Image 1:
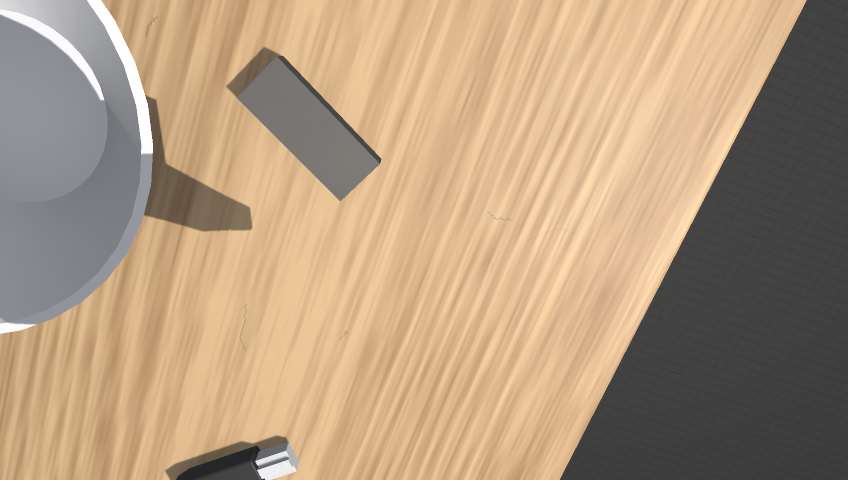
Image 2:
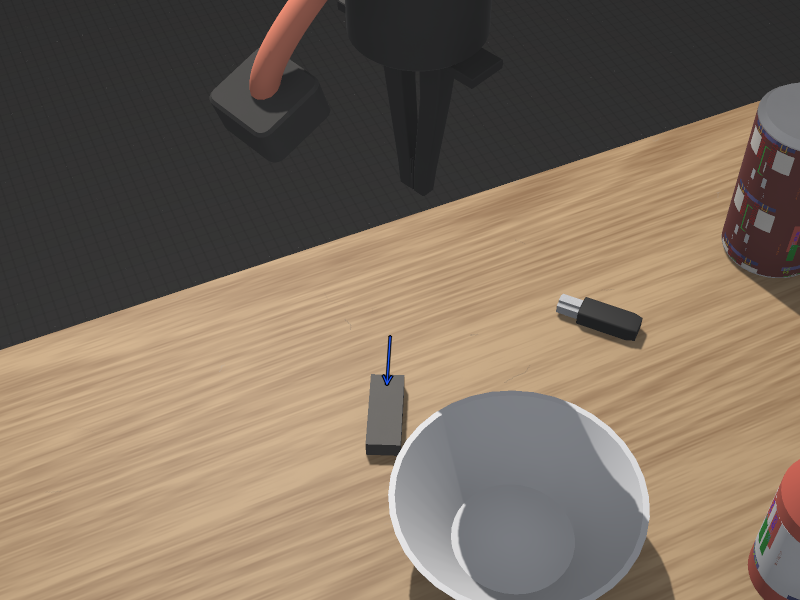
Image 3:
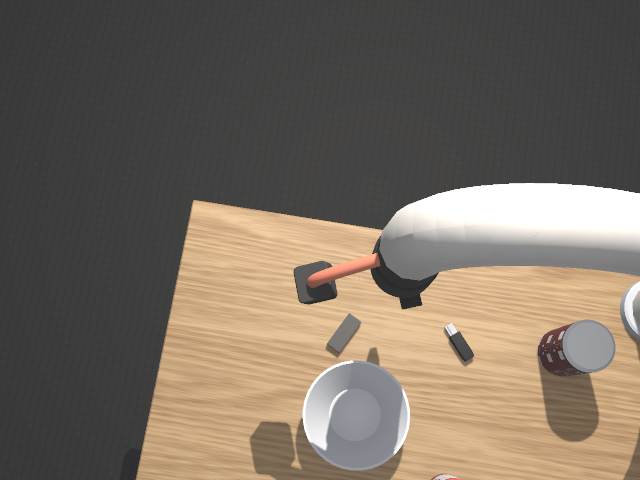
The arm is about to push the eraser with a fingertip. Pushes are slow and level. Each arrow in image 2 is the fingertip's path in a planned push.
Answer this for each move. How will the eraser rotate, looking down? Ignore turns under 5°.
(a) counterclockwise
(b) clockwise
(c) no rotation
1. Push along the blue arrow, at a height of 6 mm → c
